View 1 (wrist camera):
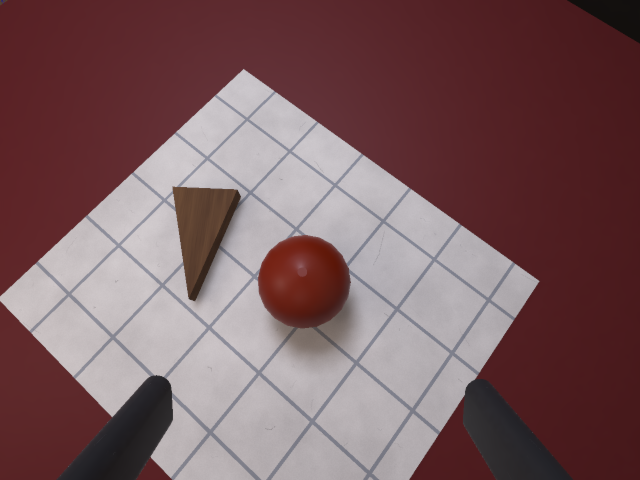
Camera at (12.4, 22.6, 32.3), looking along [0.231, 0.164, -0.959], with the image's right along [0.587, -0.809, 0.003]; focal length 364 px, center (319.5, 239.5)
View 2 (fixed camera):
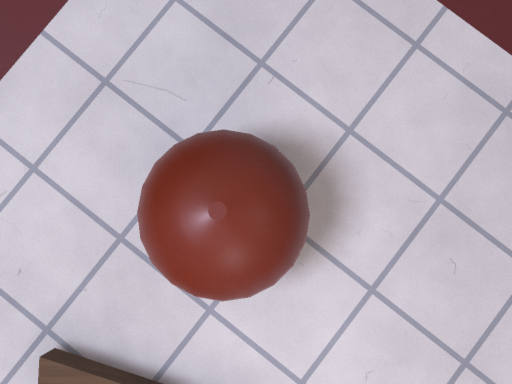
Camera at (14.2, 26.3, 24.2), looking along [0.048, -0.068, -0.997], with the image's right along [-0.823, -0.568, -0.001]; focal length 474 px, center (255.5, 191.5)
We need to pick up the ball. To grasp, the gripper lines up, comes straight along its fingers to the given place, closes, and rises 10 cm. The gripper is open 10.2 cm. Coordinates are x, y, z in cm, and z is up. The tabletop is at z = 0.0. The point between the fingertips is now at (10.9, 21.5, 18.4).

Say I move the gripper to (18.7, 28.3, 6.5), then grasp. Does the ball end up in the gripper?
No.

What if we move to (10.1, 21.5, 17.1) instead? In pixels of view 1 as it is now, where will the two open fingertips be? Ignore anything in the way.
(171, 414) and (439, 417)
